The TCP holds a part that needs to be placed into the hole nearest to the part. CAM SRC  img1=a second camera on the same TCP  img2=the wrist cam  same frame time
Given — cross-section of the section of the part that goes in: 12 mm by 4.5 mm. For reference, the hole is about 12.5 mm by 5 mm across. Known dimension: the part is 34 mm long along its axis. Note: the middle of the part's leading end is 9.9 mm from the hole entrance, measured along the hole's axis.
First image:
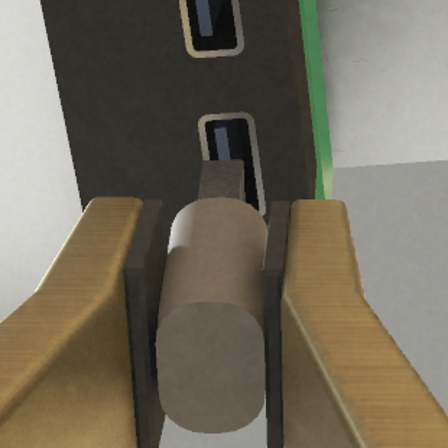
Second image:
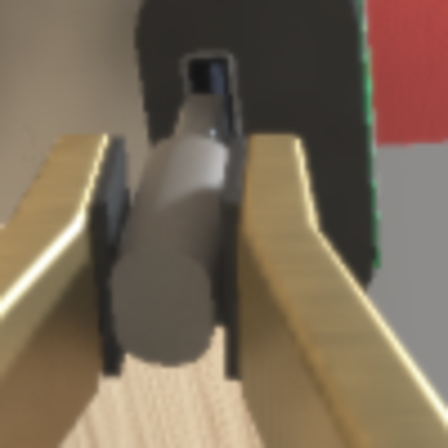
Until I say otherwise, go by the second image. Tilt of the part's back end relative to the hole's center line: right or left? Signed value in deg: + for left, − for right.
2
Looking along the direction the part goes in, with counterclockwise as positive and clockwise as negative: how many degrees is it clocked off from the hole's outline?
-5°
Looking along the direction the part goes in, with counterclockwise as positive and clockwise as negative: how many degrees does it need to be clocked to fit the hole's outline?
5°
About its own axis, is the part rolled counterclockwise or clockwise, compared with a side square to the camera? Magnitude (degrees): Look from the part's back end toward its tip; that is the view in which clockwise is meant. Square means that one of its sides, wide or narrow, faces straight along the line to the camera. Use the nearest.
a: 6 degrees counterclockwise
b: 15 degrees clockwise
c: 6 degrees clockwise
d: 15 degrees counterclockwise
d
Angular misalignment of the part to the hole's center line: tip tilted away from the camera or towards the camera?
Towards
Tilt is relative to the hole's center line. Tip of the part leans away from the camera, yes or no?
No
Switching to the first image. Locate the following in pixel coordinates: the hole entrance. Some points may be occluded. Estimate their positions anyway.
(232, 167)
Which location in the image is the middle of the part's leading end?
(224, 208)
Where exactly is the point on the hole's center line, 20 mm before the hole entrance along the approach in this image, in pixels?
(217, 253)
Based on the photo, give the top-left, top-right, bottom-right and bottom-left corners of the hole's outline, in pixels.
(203, 120), (247, 117), (260, 213), (218, 215)
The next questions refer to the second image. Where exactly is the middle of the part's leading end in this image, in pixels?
(206, 138)
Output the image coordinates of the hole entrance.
(212, 104)
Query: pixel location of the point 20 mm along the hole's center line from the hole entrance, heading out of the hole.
(199, 178)
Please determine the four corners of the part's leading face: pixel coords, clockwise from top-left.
(185, 91), (224, 93), (227, 183), (189, 182)
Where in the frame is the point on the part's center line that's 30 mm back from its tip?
(168, 284)
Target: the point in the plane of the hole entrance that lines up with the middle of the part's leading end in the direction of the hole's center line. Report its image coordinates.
(213, 103)
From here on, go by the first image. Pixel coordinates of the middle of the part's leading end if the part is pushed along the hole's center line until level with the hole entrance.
(232, 168)
